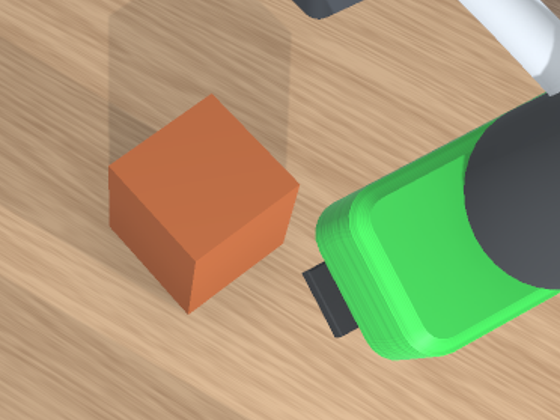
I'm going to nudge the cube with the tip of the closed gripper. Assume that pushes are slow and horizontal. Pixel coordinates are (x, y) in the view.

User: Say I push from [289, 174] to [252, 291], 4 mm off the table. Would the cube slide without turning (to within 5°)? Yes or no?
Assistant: No
